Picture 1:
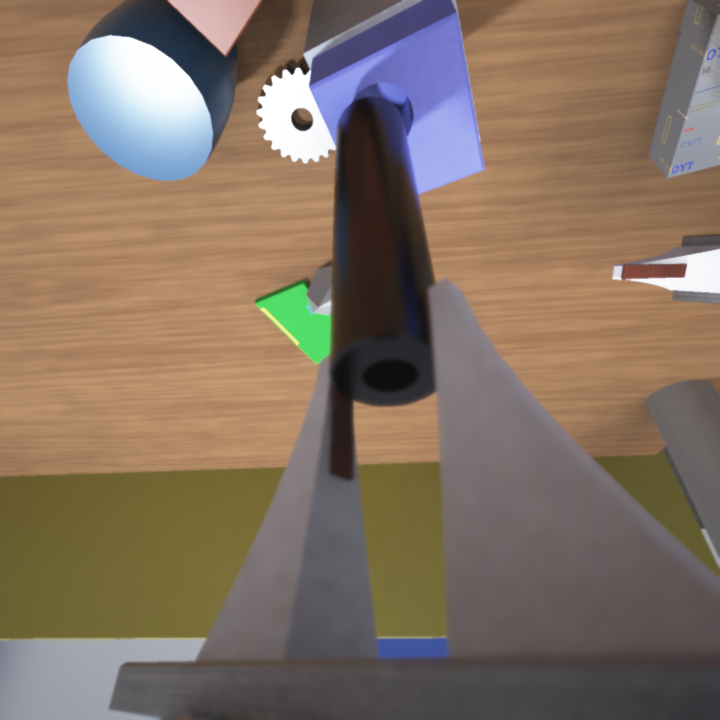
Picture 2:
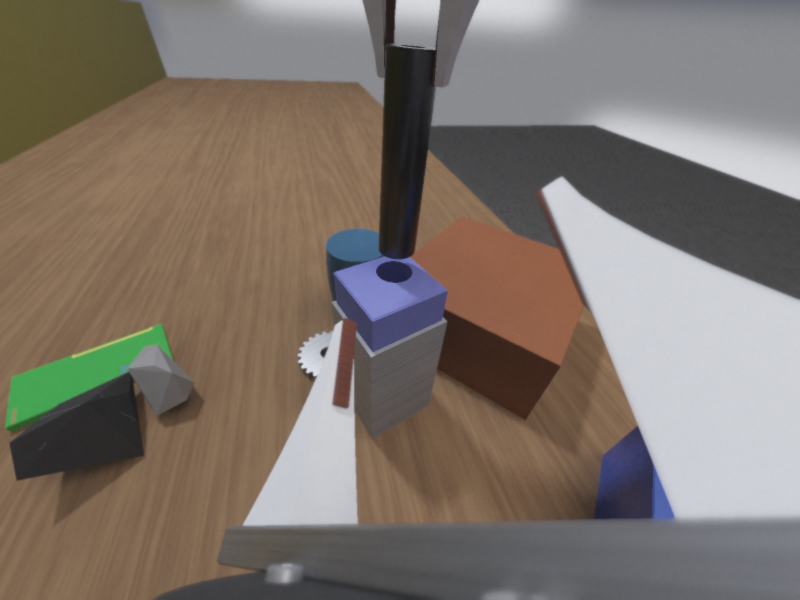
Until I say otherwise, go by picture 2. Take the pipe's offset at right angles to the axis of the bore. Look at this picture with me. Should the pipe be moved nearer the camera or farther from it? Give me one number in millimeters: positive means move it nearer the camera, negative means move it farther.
+3.4 mm
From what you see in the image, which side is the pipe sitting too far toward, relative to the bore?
The right
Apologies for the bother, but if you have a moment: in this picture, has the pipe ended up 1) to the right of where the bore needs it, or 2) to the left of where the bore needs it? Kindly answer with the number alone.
1
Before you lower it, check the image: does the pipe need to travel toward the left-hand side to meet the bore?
Yes
